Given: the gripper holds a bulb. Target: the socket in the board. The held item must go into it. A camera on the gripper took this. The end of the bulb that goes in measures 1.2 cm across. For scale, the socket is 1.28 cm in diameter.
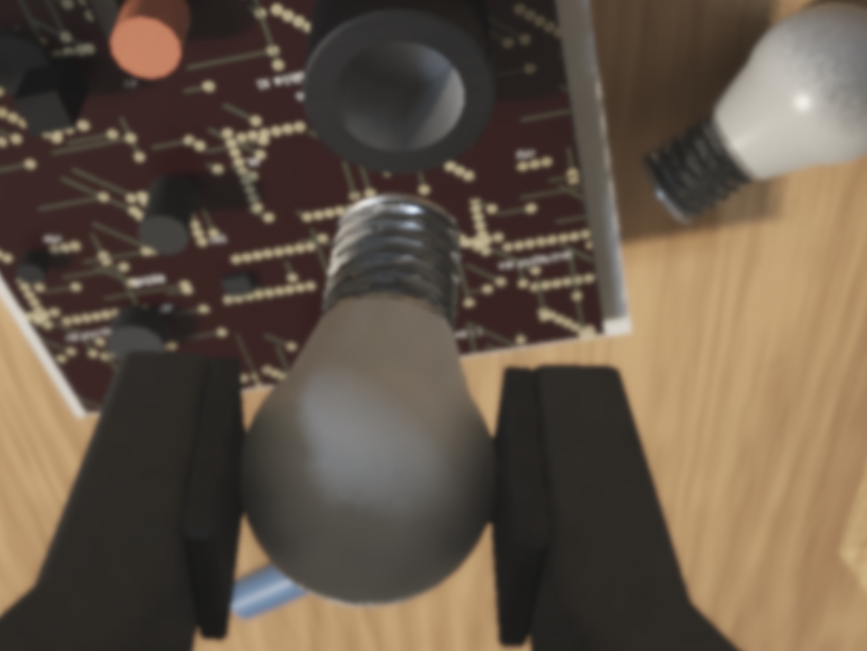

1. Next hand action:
Swing the bulb's tail end 5° right and 11° closer to the camera, pivoting on its leading end. Move the bulb 6 mm closer to the camera. Then push it straight in.

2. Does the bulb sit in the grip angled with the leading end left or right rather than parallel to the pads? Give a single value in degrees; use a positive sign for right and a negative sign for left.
5
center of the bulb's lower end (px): (399, 232)
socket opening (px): (398, 98)
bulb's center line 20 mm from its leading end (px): (375, 418)
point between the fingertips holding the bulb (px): (370, 417)
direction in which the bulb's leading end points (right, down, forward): [0.10, -0.79, 0.60]
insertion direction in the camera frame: [0.00, -0.67, 0.74]
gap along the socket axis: 14 mm
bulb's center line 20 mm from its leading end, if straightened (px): (398, 392)
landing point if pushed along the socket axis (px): (400, 145)
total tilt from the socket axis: 12°
